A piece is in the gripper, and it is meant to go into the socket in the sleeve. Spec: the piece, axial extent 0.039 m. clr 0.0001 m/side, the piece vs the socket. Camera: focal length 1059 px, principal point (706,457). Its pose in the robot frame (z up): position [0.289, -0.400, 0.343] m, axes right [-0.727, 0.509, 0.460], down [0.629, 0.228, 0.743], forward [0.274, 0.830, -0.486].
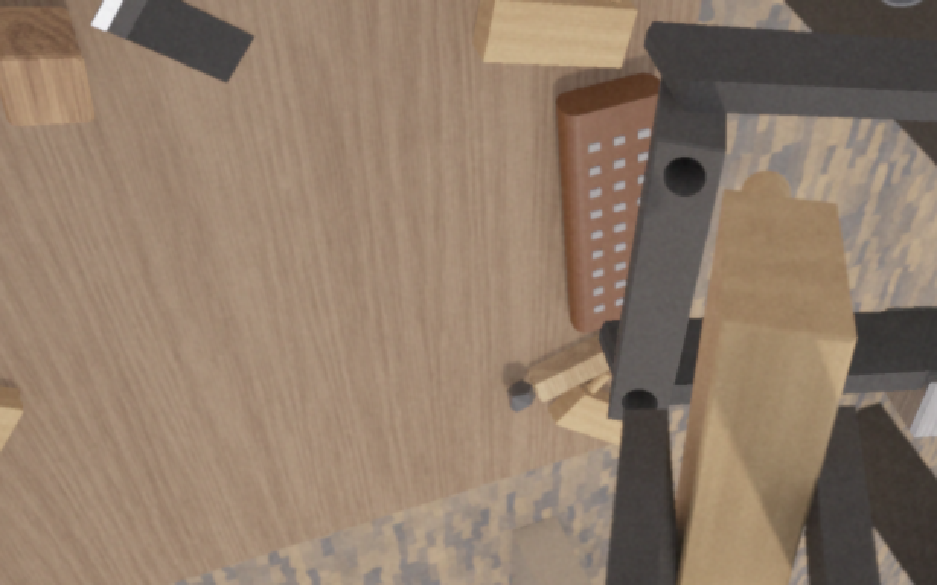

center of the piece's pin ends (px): (738,336)
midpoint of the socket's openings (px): (660,300)
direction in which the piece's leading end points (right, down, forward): [0.02, -0.67, 0.74]
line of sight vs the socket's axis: 35°
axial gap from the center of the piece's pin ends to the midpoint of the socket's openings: 23 mm
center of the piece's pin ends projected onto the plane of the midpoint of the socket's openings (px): (736,241)
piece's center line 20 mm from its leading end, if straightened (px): (740,439)

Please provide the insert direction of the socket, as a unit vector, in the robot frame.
[-0.24, 0.46, -0.86]

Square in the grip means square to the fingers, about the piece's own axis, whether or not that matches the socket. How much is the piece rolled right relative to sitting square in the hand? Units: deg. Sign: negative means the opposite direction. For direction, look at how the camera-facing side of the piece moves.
+9

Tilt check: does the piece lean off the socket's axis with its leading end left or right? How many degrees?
1° right

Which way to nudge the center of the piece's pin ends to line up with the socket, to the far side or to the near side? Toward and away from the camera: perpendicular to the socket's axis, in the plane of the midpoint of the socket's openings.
far side

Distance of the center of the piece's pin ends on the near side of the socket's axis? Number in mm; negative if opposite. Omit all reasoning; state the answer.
+11

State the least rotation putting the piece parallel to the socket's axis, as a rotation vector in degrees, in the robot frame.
[-1, 0, 0]

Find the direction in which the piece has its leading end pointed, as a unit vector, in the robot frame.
[-0.23, 0.47, -0.85]

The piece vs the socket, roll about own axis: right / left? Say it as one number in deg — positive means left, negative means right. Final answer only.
+4

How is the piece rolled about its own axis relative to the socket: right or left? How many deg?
4° left

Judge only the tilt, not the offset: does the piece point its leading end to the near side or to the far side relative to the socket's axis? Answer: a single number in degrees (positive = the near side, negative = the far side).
-1
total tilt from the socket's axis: 1°
